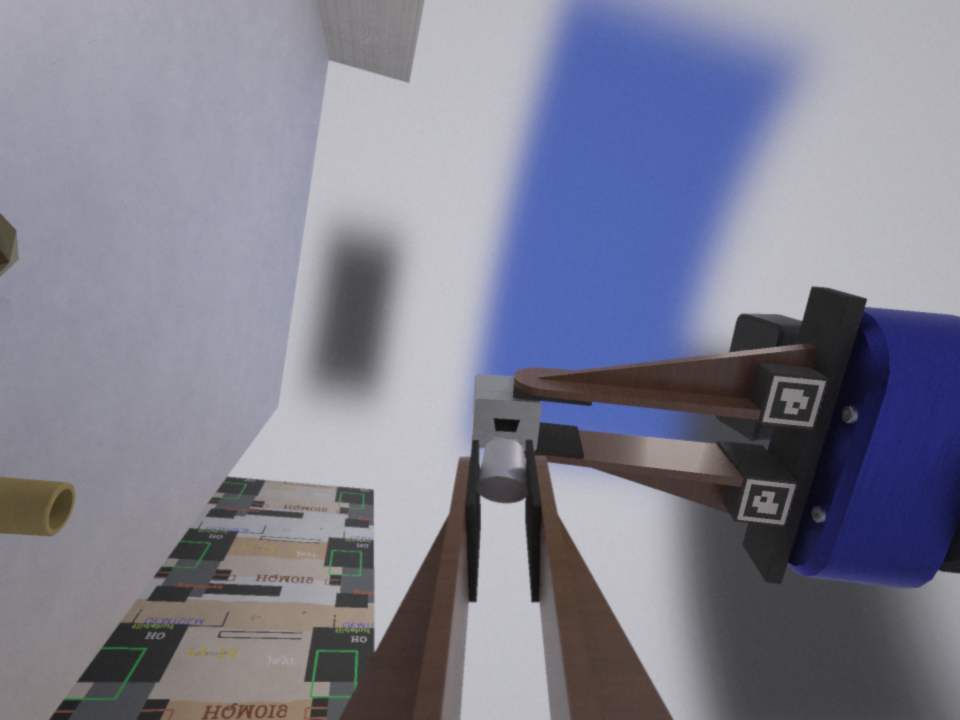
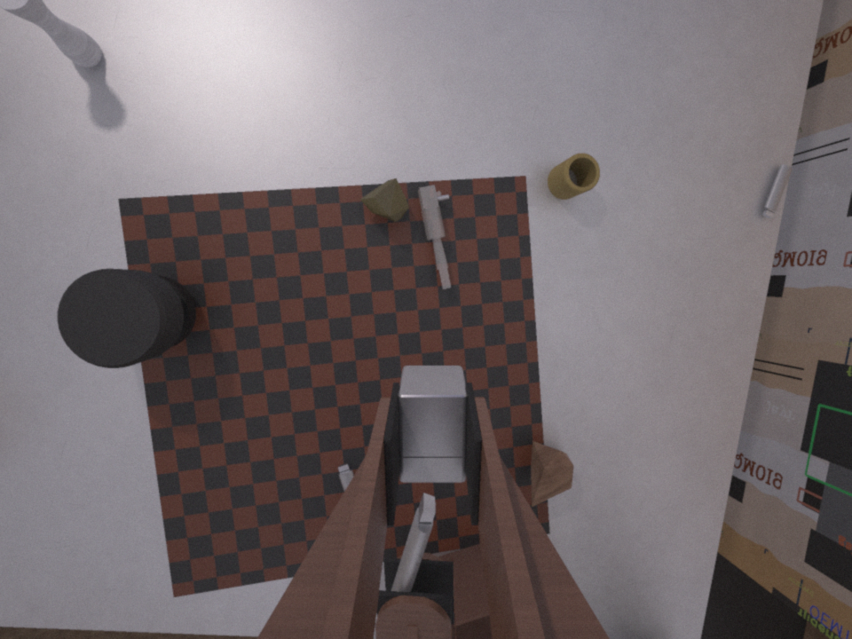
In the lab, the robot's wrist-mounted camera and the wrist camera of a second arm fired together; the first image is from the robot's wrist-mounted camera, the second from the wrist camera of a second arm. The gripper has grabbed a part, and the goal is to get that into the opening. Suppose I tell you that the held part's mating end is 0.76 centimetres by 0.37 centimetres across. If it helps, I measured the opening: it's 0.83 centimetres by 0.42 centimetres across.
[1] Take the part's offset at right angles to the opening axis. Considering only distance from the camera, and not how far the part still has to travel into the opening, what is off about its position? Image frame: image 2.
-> It is too far from the camera

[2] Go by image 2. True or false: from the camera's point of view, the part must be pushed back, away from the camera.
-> False

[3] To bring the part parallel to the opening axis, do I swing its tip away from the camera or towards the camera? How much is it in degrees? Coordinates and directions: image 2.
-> 5° away

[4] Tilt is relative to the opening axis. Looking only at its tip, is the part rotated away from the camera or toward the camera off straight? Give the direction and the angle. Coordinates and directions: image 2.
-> Toward the camera, 5°

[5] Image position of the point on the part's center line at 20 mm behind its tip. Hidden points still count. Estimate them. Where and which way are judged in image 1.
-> [503, 460]

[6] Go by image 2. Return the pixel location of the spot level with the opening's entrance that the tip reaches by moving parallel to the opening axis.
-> [429, 456]

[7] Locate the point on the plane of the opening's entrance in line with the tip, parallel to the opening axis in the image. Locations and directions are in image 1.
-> [502, 422]

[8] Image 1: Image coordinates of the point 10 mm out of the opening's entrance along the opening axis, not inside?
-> [508, 439]

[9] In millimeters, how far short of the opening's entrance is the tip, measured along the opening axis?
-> 14.9 mm

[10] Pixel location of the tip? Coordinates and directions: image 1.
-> [504, 443]

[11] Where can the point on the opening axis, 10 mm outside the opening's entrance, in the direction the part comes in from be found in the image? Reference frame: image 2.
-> [432, 490]

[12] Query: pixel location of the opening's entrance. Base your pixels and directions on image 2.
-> [432, 459]

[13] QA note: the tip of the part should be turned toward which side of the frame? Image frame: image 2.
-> Left

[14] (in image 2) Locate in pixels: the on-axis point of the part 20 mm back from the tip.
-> [412, 554]

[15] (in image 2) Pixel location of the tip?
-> [429, 502]

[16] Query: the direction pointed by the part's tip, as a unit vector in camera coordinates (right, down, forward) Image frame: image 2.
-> [0.26, -0.92, -0.31]

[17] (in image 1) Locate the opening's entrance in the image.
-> [506, 425]

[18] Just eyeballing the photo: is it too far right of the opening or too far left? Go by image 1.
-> It's too far left.

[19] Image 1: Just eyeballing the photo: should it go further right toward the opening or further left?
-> It should go further right.
